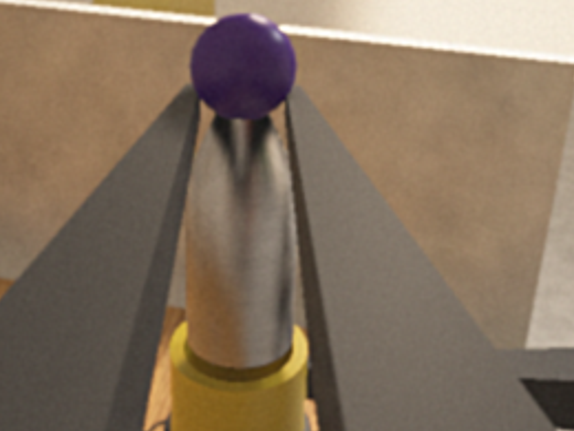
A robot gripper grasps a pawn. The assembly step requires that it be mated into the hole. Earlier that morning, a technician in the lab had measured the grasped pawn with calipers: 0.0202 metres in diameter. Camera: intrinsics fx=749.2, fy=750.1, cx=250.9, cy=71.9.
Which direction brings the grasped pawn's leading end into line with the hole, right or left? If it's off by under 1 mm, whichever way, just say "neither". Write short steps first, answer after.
Leading end at (240, 334), hole at (238, 345)
Gap along the axis ≈ 3.6 mm
Pushed straight in, it lands at (240, 351)
Its miss has a component of 1.4 px right
Scale that way ≈ 5.28 px/mm
Offset = 1.4 / 5.28 = 0.3 mm
Answer: neither

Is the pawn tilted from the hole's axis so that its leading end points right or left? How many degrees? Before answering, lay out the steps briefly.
Leading end at (240, 334)
50 mm back along its center line: (242, 77)
If it were straight, that would be at (243, 77)
The difference has a component of 0.5 px left
At about 5.93 px/mm, that's 0.5 / 5.93 = 0.1 mm
Its tail end leans asin(0.1 / 50) = 0° that way
Answer: 0°

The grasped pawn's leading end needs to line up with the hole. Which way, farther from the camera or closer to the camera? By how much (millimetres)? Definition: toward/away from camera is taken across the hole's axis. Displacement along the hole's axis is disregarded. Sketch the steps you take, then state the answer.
Leading end at (240, 334), hole at (238, 345)
Gap along the axis ≈ 3.6 mm
Pushed straight in, it lands at (240, 351)
Its miss has a component of 6.0 px closer to the camera
Scale that way ≈ 3.31 px/mm
Offset = 6.0 / 3.31 = 1.8 mm
Answer: Farther, 1.8 mm
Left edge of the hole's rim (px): (183, 345)
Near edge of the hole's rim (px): (238, 382)
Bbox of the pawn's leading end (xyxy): [188, 305, 291, 368]
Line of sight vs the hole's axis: 54°
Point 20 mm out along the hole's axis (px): (239, 251)
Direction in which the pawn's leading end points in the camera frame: [-0.01, 0.96, 0.27]
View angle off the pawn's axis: 55°
